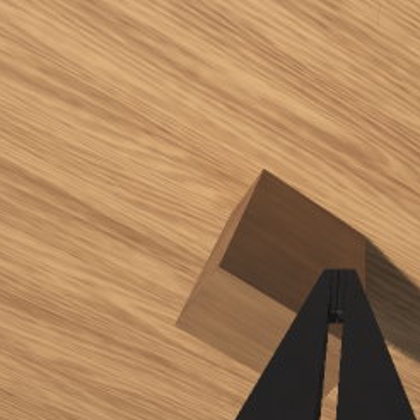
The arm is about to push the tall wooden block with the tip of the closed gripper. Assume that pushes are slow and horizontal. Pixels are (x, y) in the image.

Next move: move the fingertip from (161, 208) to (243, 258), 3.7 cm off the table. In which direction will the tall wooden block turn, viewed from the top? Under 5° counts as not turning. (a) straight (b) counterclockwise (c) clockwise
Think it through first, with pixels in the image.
In the image, it goes mostly right.
The center of mass is at (287, 272). Projected to the push's height, it's at (289, 262).
The push's line passes below the center of mass.
Pushing right, below the center of mass, turns it counterclockwise.
Answer: b
